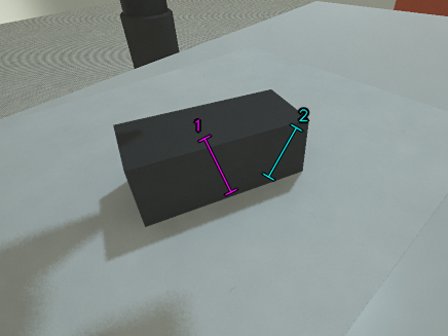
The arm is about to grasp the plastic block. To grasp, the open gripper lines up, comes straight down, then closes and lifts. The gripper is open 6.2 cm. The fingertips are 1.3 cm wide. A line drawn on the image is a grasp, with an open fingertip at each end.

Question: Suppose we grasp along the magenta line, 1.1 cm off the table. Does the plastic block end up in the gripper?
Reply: Yes
